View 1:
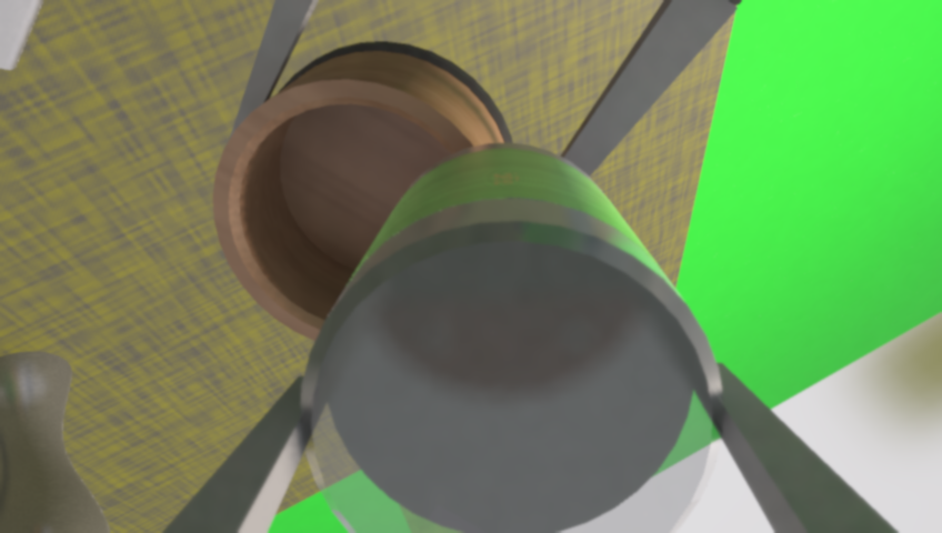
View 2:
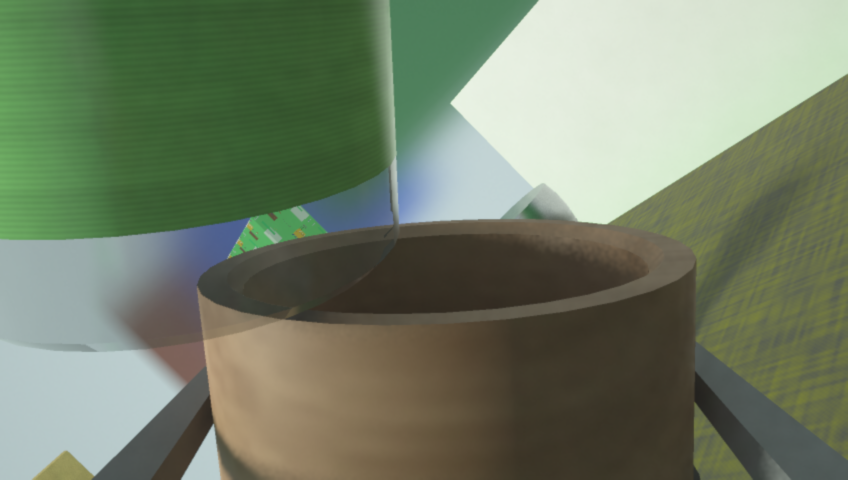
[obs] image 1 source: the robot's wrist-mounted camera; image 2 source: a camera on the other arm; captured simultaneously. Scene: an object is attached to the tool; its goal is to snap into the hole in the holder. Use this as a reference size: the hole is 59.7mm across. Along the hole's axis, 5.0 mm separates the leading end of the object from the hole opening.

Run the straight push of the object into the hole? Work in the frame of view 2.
No. Swing the object's back end 11° away from the camera, pivoting on its leading end. Move the object 35.2 mm right and 8.7 mm away from the camera. Then slide it straight in.
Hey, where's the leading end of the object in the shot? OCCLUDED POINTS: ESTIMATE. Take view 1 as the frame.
[502, 260]
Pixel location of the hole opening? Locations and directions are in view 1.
[356, 228]
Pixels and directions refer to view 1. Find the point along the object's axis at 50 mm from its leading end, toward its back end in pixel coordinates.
[505, 341]
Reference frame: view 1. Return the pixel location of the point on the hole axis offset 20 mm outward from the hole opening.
[334, 264]
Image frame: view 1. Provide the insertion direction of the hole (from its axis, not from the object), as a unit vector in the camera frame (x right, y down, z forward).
[0.11, -0.45, 0.88]
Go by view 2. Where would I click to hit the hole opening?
[441, 254]
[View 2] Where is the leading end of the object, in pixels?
[189, 252]
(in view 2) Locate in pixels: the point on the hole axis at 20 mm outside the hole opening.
[434, 121]
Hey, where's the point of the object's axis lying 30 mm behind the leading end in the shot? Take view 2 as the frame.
[149, 10]
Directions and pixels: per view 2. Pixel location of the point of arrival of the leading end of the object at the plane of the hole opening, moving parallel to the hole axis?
[194, 289]
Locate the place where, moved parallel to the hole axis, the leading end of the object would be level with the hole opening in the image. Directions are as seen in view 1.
[504, 251]
